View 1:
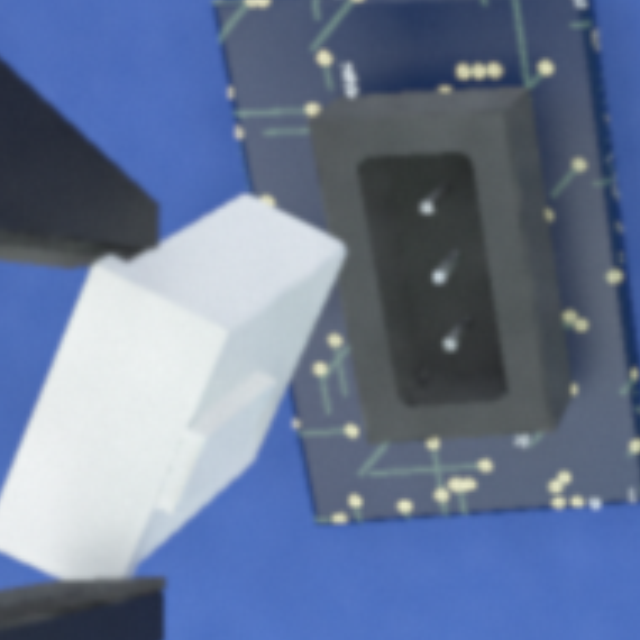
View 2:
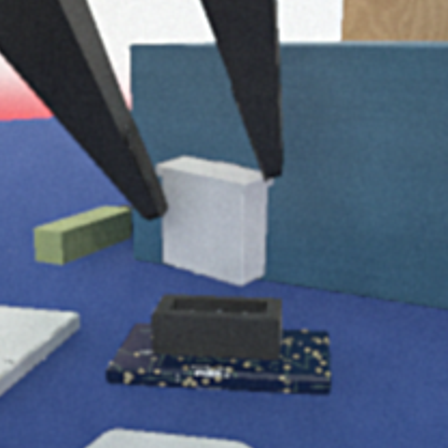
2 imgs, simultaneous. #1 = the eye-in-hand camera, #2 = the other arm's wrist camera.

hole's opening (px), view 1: [434, 282]
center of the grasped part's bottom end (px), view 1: [247, 332]
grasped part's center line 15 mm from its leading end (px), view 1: [149, 404]
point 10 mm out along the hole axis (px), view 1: [402, 318]
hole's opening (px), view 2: [218, 305]
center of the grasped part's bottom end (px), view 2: [212, 268]
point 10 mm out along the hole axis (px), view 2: [219, 262]
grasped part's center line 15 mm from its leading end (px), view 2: [213, 199]
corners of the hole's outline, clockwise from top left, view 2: [174, 297], [267, 301], [265, 313], [168, 309]
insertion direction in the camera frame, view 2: [0.01, 0.94, 0.33]
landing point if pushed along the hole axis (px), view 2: [212, 321]
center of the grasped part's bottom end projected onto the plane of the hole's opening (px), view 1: [295, 288]
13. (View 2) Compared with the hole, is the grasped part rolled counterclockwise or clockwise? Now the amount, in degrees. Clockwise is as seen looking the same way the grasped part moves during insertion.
31.9° clockwise
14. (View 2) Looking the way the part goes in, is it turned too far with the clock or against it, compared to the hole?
With it
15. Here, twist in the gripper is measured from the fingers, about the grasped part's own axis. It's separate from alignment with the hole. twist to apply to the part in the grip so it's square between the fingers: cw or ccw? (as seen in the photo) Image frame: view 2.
ccw
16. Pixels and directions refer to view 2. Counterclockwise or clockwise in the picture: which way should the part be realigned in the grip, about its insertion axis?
counterclockwise
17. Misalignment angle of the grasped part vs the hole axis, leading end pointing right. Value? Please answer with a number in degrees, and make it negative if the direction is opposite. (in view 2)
-0.1
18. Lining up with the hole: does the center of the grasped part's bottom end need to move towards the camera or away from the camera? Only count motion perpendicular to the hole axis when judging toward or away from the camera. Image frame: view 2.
away
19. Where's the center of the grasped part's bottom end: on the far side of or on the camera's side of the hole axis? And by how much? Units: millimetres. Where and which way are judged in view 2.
11.1 mm to the camera's side
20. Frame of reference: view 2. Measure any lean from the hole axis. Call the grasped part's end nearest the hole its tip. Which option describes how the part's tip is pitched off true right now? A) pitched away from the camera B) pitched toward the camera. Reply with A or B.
A
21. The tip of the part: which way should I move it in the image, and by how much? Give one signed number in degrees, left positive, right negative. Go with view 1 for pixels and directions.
6.2°
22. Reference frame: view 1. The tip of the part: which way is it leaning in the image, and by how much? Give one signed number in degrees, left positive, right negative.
-6.2°
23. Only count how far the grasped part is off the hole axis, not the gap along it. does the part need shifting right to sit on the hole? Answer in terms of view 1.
yes
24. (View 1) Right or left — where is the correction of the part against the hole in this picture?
Right
